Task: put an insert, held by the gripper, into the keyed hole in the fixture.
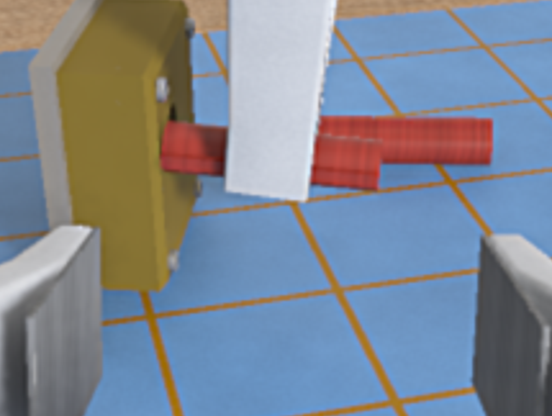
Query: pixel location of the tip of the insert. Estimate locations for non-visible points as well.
[166, 146]

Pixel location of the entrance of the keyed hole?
[172, 129]

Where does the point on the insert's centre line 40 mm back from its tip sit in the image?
[344, 162]

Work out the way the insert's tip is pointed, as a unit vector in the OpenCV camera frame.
[-0.99, -0.10, 0.06]

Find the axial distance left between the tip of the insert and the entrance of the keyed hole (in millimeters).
0.4 mm

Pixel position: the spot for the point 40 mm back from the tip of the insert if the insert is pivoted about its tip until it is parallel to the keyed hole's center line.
[344, 154]

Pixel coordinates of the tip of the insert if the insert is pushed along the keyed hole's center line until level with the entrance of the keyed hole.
[165, 146]

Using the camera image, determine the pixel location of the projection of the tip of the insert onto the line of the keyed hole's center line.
[174, 129]

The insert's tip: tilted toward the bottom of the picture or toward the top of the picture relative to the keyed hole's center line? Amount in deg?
up, 3°

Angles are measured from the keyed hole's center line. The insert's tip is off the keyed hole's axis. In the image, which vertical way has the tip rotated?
Up

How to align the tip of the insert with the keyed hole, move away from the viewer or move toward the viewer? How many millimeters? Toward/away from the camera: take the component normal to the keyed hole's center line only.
Hard to tell from this view: somewhere between 1.0 mm toward and 12.0 mm away. A closer look or another angle would help.

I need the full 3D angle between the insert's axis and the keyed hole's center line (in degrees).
3°
